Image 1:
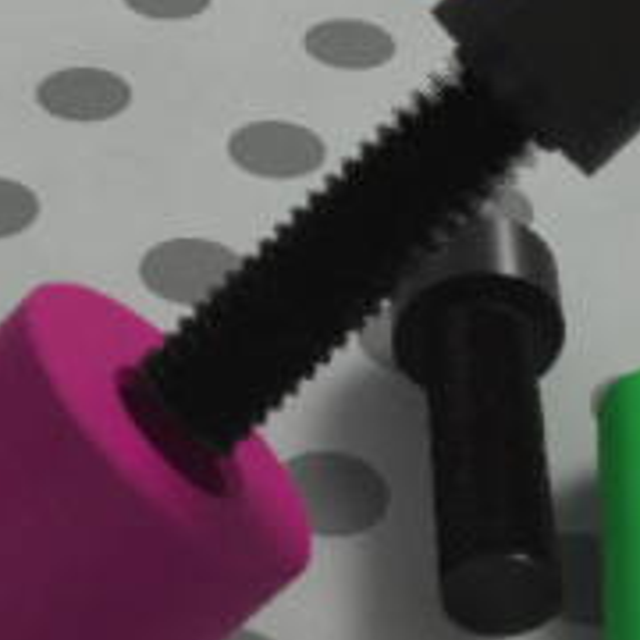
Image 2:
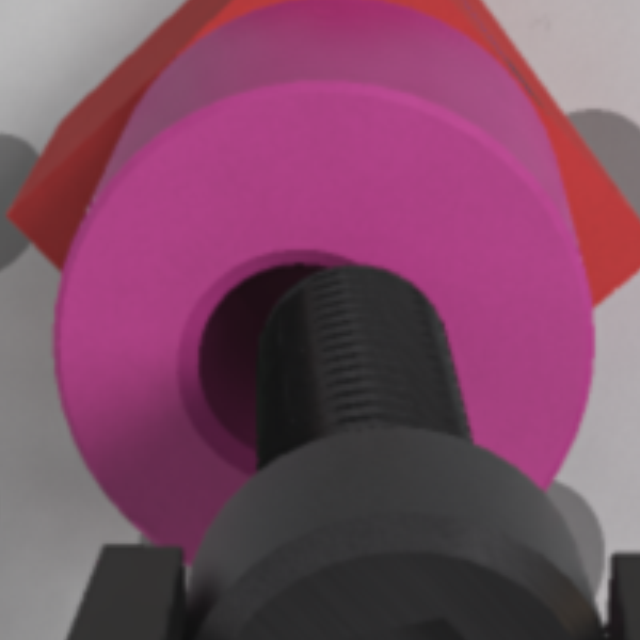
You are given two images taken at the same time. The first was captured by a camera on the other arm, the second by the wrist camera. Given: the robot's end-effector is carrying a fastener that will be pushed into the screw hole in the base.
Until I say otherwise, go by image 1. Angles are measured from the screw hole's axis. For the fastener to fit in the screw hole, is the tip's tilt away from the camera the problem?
No

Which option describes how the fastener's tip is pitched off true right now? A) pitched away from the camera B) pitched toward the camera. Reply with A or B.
B

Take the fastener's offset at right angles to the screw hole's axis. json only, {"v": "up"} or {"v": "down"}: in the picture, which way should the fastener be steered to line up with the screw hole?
{"v": "down"}

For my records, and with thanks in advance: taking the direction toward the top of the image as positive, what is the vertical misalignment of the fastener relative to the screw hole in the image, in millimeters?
+2 mm

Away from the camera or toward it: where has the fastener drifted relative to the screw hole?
Away from it

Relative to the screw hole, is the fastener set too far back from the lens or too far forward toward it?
Too far back from the lens, 5 mm.

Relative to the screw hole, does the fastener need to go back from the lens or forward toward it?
Forward toward the lens, 5 mm.
